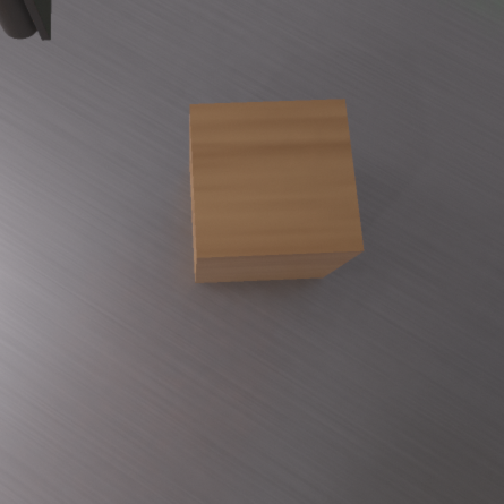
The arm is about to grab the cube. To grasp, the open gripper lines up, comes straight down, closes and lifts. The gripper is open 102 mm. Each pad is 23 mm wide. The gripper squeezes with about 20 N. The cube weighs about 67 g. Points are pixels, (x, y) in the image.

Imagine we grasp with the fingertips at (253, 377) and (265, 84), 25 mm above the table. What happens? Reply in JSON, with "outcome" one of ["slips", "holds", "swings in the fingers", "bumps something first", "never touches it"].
{"outcome": "holds"}
